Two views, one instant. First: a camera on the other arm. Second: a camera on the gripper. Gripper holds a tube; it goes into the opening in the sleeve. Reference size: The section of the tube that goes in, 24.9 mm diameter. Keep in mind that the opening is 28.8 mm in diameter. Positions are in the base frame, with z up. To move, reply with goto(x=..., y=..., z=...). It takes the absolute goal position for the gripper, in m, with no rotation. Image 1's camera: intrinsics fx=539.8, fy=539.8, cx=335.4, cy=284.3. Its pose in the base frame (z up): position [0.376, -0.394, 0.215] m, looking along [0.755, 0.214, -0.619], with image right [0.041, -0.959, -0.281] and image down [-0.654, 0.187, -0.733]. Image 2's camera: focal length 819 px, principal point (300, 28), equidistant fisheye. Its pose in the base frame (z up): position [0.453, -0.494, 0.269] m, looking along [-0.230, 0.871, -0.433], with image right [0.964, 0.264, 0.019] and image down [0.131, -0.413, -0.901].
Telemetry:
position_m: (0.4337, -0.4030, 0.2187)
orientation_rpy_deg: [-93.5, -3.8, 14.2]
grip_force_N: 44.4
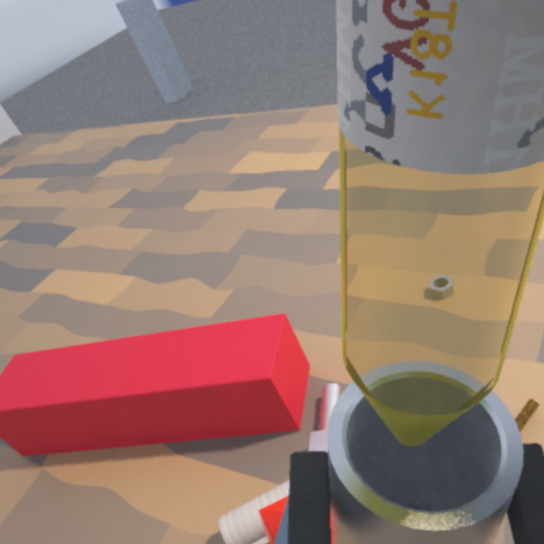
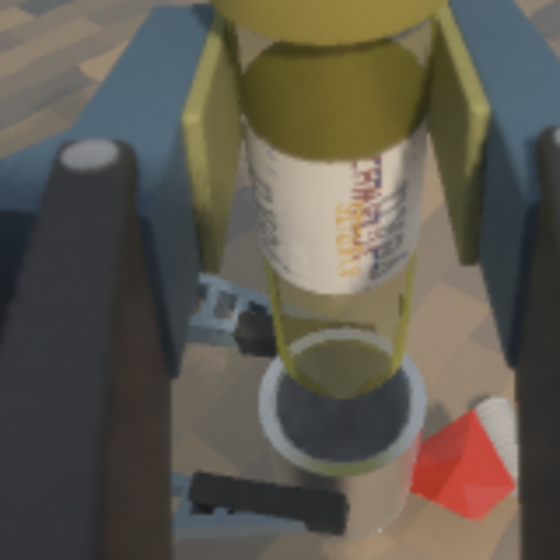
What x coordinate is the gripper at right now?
0.4337 m
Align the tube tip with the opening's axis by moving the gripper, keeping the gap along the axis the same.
goto(x=0.4342, y=-0.4054, z=0.2180)
